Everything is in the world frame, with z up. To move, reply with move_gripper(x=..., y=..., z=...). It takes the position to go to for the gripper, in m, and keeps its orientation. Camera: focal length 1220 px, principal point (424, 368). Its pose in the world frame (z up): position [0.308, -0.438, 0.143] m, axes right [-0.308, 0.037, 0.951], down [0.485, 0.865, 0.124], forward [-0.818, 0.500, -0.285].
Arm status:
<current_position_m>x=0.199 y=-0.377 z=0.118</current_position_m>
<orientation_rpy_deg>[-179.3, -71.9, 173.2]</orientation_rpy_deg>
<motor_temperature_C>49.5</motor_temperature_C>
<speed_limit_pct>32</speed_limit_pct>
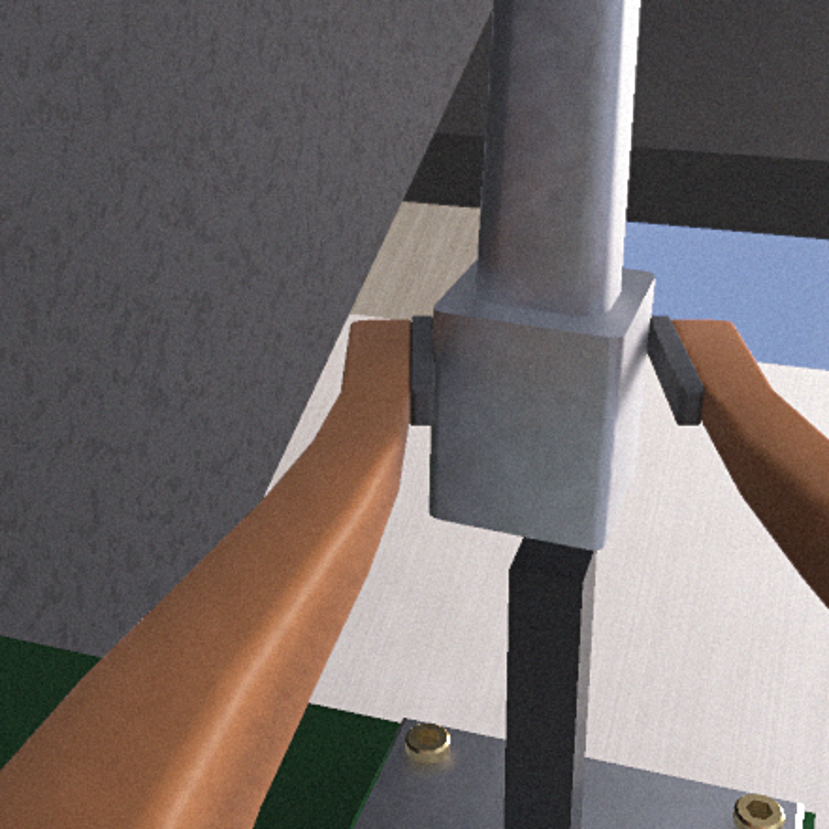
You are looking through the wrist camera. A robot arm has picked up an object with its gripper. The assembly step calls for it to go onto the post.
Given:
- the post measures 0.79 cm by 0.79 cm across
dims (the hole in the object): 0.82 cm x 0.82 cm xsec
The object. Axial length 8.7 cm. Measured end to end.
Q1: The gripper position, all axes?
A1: x=0.199 y=-0.377 z=0.118

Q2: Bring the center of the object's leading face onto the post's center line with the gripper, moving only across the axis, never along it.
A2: move_gripper(x=0.200, y=-0.377, z=0.121)
